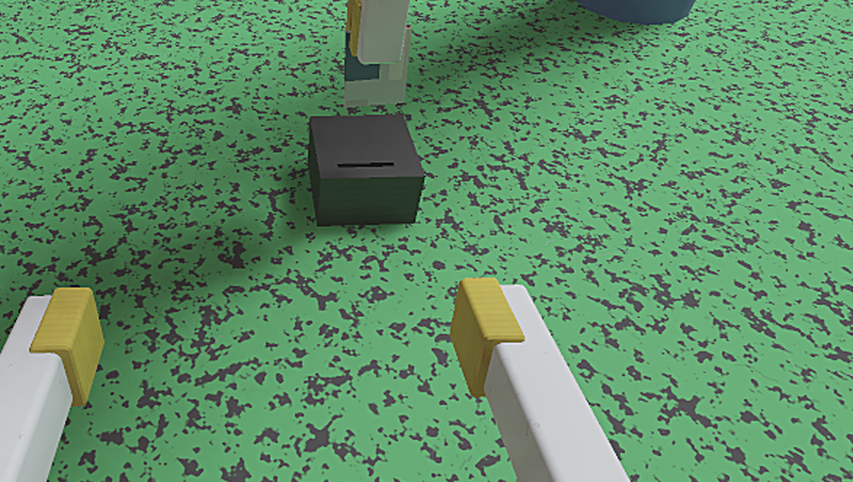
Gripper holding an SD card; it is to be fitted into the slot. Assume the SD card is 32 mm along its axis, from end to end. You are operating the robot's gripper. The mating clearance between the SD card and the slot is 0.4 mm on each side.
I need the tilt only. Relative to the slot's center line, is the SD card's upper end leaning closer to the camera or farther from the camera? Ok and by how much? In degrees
Closer, 2°
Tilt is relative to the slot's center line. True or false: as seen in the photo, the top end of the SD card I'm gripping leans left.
True
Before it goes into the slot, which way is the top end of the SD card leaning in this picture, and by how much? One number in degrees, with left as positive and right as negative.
4°
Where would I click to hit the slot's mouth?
(365, 165)
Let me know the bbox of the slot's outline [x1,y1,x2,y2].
[337, 162, 394, 167]
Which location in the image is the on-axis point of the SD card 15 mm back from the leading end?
(375, 70)
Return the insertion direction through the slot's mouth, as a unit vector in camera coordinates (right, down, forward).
[-0.01, 0.72, 0.70]
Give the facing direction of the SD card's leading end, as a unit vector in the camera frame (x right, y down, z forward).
[0.06, 0.70, 0.71]
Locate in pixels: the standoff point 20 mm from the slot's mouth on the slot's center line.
(371, 126)
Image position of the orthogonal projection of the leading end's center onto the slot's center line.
(374, 104)
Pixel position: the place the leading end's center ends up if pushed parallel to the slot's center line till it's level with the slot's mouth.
(365, 164)
